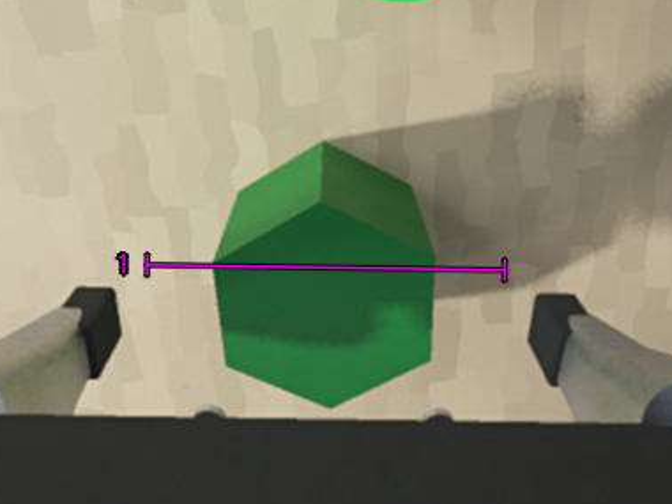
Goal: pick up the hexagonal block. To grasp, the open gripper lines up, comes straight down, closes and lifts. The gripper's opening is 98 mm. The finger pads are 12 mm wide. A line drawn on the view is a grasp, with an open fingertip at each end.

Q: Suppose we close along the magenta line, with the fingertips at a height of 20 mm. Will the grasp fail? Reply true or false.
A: false
